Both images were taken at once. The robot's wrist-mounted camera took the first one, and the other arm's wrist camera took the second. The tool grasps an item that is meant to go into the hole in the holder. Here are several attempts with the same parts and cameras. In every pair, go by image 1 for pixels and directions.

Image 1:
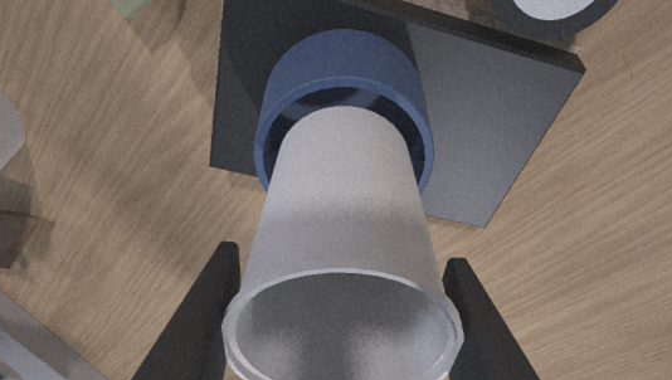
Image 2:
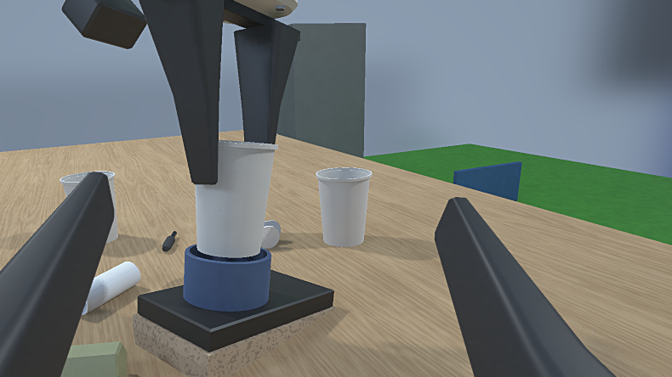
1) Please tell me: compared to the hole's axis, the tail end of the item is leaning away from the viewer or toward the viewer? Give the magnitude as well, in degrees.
0 degrees
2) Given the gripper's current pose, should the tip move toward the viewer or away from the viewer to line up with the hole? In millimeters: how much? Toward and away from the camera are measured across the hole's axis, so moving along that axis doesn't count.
0 mm
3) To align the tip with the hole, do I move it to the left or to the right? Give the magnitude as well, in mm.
0 mm
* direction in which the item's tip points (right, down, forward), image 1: [0.01, -0.77, 0.64]

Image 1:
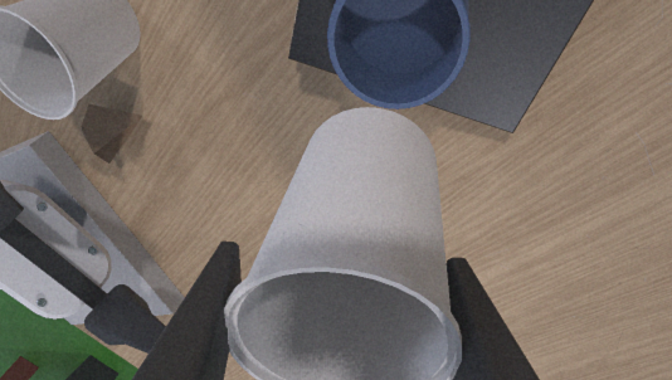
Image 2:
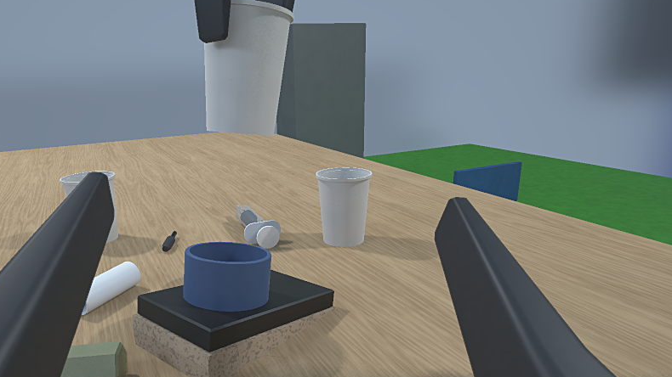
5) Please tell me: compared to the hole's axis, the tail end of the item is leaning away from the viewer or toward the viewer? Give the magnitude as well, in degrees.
0 degrees
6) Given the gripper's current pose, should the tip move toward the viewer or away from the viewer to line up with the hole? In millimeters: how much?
5 mm toward
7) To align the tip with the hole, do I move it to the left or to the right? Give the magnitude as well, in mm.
2 mm right
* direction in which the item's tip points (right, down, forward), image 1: [0.14, -0.76, 0.64]
